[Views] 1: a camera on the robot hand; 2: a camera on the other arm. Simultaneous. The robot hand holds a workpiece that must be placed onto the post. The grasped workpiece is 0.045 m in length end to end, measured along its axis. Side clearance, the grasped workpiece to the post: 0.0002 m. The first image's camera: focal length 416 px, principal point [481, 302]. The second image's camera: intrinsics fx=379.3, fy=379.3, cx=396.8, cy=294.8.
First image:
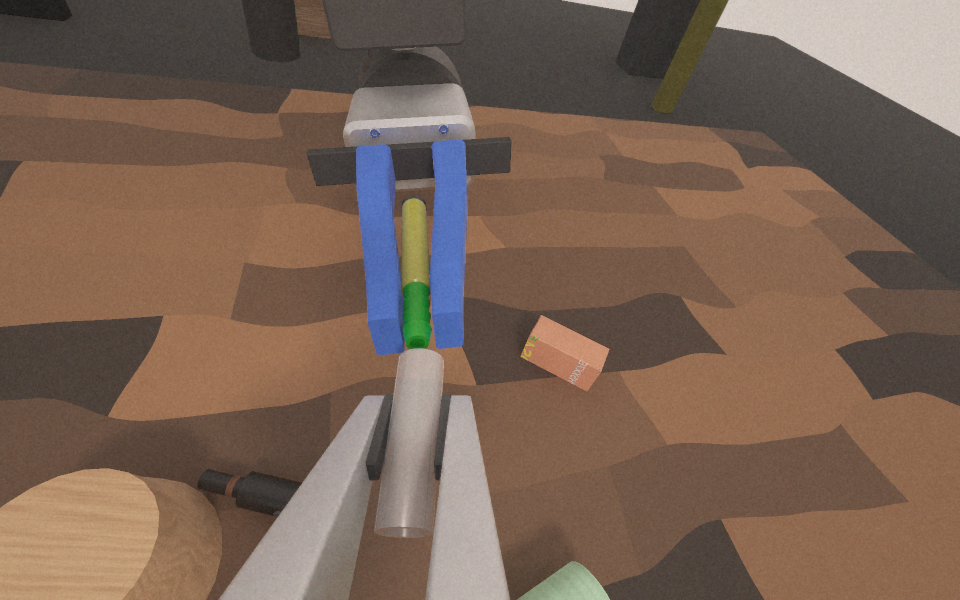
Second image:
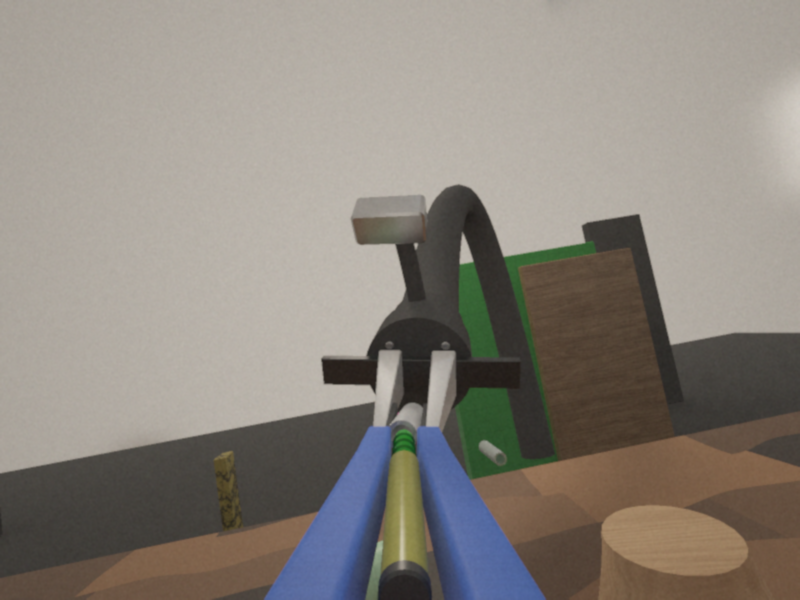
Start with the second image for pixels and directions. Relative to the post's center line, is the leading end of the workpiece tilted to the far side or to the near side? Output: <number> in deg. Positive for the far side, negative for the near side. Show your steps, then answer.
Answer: Leading end at [401, 436]
30 mm back along its center line: [409, 421]
If it were straight, that would be at [401, 413]
The difference has a component of 7.9 px to the far side
At about 2.02 px/mm, that's 7.9 / 2.02 = 3.9 mm
Its tail end leans asin(3.9 / 30) = 7° that way, so its leading end points to the near side
=> -7
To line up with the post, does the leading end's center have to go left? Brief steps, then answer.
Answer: Leading end at [401, 436], post at [403, 438]
Gap along the axis ≈ 5.4 mm
Pushed straight on, it lands at [401, 441]
Its miss has a component of 2.3 px left
Scale that way ≈ 2.49 px/mm
Offset = 2.3 / 2.49 = 0.9 mm
=> no
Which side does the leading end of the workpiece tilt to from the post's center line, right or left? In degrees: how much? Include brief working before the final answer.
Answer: Leading end at [401, 436]
30 mm back along its center line: [409, 421]
If it were straight, that would be at [401, 413]
The difference has a component of 8.0 px right
At about 2.02 px/mm, that's 8.0 / 2.02 = 4.0 mm
Its tail end leans asin(4.0 / 30) = 8° that way, so its leading end points left
=> left, 8°
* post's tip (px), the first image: [417, 343]
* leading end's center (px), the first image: [421, 359]
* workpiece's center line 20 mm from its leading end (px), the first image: [414, 426]
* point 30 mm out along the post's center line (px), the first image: [420, 435]
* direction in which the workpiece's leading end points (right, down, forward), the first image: [0.00, -0.78, 0.62]
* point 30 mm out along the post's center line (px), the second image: [403, 414]
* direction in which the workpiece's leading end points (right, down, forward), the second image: [-0.15, -0.12, -0.98]
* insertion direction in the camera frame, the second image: [-0.02, 0.01, -1.00]
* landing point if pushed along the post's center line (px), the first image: [421, 345]
